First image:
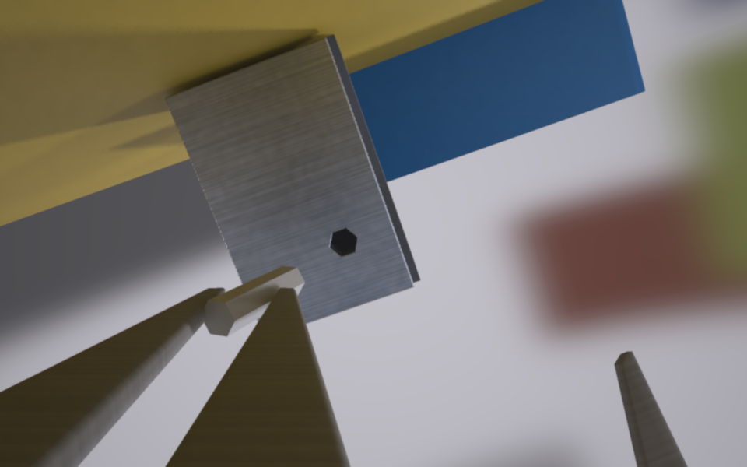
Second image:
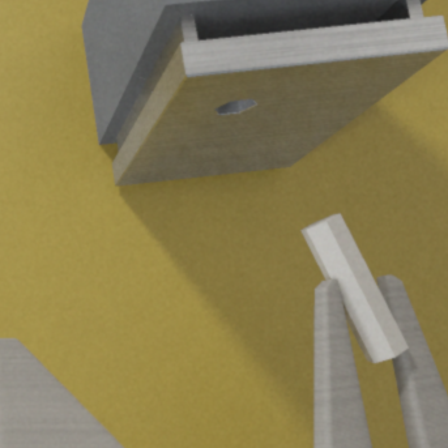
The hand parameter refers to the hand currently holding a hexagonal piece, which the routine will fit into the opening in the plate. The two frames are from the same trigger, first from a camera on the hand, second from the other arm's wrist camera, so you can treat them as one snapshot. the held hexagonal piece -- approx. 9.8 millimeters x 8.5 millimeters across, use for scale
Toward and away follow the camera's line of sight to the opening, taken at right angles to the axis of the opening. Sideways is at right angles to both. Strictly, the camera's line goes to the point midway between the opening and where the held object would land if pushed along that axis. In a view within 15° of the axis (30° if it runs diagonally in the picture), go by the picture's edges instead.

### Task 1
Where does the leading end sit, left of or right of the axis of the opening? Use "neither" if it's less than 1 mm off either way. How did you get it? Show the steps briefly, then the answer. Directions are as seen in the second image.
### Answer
Leading end at (320, 222), opening at (235, 107)
Gap along the axis ≈ 30.7 mm
Pushed straight in, it lands at (296, 100)
Its miss has a component of 61.7 px right
Scale that way ≈ 4.37 px/mm
Offset = 61.7 / 4.37 = 14.1 mm
Answer: Right
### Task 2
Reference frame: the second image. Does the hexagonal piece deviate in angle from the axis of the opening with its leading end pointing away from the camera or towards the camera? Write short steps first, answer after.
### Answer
If it were straight, the hexagonal piece would be seen about 81° from end-on
It's seen about 95° from end-on
Its tail end leans 95 - 81 = 14° away from the camera, so its leading end points towards the camera
Answer: Towards
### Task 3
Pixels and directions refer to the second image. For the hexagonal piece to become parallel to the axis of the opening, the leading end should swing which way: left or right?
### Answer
Right
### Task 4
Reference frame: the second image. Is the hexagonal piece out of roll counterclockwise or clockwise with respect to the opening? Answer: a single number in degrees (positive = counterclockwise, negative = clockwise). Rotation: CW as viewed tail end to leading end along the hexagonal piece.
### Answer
-20
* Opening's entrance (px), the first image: (343, 242)
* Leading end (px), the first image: (290, 280)
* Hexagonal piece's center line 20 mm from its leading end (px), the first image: (252, 300)
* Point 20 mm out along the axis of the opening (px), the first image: (340, 255)
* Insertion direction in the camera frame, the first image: [0.00, -0.18, 0.98]
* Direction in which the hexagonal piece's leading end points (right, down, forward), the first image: [0.35, -0.18, 0.92]
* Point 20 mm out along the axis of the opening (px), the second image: (249, 186)
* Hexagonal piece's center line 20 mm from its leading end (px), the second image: (358, 297)
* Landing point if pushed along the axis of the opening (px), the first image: (303, 257)
